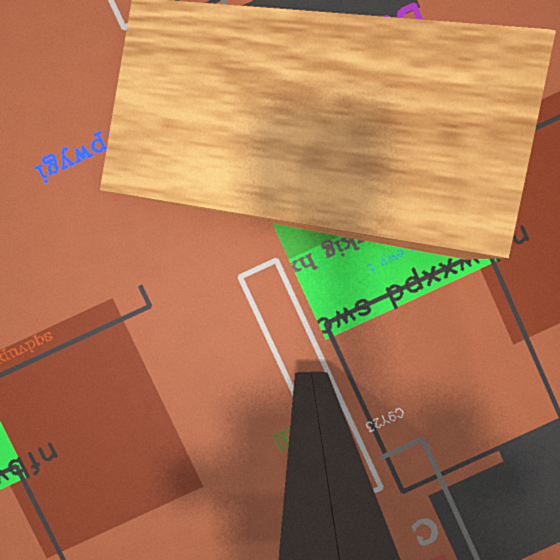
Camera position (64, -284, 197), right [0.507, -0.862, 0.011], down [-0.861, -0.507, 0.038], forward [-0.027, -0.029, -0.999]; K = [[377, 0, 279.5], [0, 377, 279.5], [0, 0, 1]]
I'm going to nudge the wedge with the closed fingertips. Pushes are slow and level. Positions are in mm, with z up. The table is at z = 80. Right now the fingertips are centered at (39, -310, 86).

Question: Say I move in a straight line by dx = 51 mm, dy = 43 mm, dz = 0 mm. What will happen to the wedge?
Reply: It slides, and turns clockwise by about 20° (seen from above).
